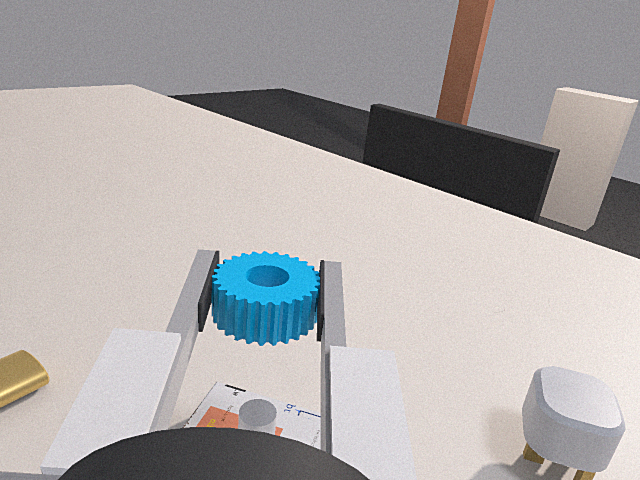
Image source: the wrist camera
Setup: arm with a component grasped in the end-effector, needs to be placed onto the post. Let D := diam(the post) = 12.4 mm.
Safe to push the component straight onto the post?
Yes. It's lined up and straight, so slide it straight on.
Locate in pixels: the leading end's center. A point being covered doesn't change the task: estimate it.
(265, 313)
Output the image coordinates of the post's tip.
(257, 412)
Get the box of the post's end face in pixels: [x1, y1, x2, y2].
[238, 398, 276, 426]
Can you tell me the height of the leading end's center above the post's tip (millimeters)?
39 mm
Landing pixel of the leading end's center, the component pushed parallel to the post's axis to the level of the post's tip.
(258, 412)
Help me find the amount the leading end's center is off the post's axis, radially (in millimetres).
0 mm
